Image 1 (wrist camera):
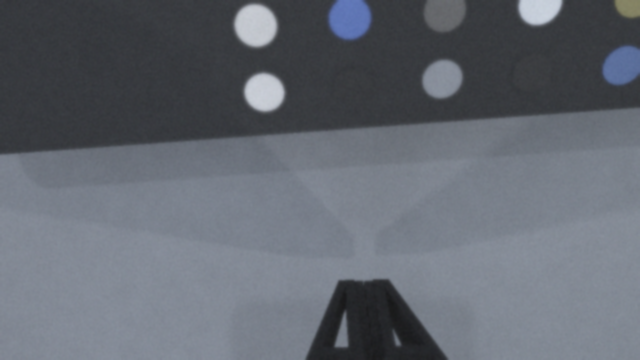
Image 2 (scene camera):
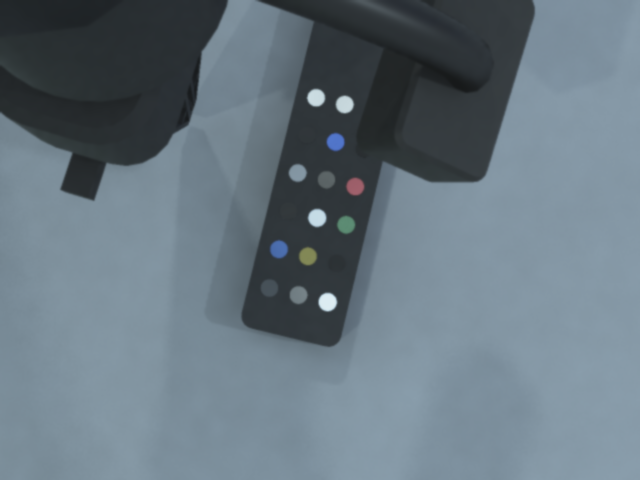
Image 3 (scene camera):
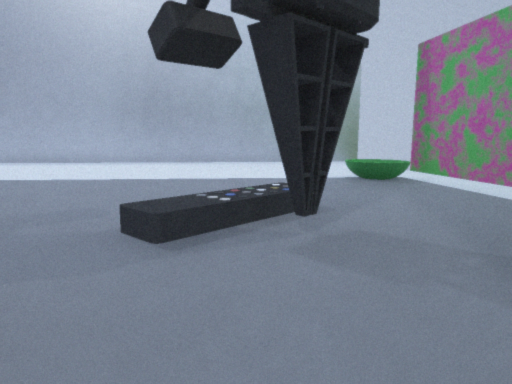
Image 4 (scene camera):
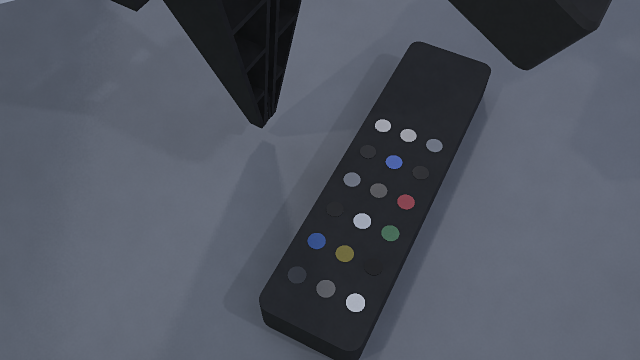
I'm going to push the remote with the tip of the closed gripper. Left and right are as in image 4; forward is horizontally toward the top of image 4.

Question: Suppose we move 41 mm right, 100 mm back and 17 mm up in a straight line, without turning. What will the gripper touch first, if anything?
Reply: Nothing
